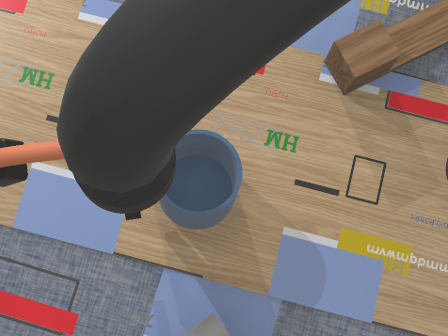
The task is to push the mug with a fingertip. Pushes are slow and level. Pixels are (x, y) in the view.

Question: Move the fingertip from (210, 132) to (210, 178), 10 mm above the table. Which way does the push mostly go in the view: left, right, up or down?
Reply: down

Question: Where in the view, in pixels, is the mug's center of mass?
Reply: (192, 178)

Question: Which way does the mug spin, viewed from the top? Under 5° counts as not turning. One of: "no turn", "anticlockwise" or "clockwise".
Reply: clockwise
